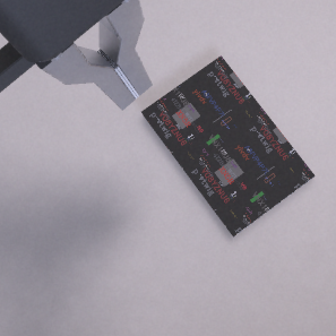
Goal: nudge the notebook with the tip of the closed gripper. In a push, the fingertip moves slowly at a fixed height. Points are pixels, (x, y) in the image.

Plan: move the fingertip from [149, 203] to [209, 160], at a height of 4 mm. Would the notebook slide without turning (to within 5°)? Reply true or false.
true
